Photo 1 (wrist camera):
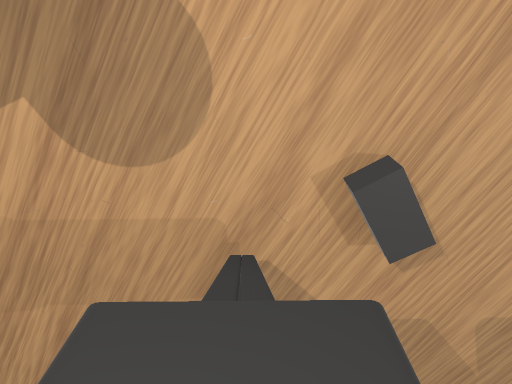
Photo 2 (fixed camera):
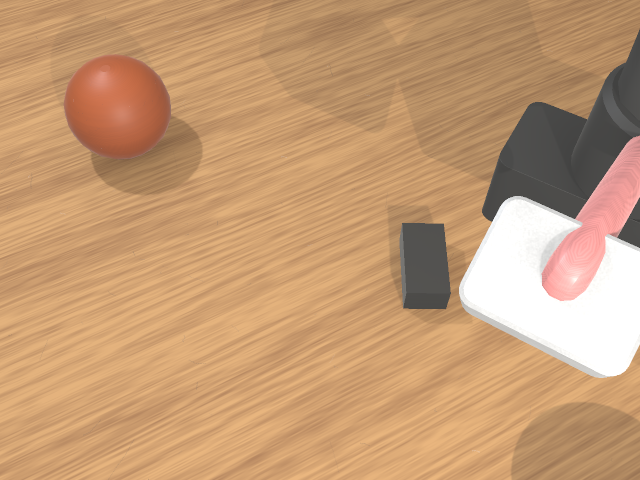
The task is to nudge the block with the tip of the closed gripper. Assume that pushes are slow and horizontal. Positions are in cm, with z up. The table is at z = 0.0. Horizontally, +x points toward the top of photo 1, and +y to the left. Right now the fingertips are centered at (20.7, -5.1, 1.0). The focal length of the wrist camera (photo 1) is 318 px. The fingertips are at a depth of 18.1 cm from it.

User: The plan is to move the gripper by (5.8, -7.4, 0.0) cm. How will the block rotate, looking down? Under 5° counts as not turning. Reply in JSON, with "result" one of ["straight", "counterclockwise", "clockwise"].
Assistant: {"result": "clockwise"}
